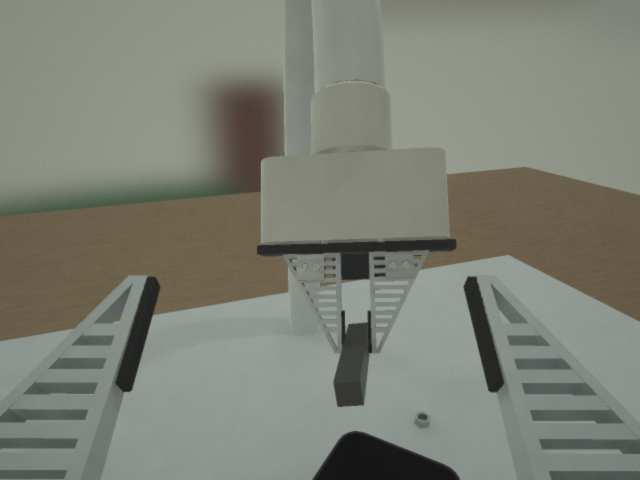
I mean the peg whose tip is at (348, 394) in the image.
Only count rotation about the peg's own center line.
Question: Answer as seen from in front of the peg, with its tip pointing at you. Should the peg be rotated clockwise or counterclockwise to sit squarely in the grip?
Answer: clockwise
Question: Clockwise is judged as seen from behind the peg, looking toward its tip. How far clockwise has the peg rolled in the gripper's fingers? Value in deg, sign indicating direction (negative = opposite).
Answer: +6.2
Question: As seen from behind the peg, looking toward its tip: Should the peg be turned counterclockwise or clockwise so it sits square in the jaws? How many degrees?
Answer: 6.2° counterclockwise
